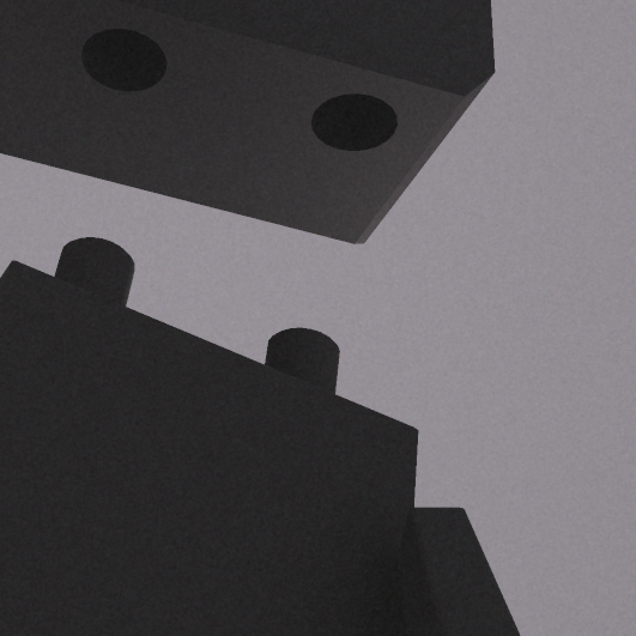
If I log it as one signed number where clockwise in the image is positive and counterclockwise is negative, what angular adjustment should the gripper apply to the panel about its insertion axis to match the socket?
-11°

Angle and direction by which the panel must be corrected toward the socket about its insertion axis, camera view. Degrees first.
11° counterclockwise

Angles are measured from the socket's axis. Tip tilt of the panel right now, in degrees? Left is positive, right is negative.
-3°

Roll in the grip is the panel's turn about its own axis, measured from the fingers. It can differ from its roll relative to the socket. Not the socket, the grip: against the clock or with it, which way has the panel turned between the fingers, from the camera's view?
with

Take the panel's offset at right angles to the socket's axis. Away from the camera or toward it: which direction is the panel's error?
Away from the camera.

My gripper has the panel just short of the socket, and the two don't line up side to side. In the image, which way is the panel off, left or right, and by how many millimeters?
Left, 1.3 mm

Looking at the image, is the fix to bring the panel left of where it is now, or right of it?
The fix is to bring it right.

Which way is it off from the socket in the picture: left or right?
Left
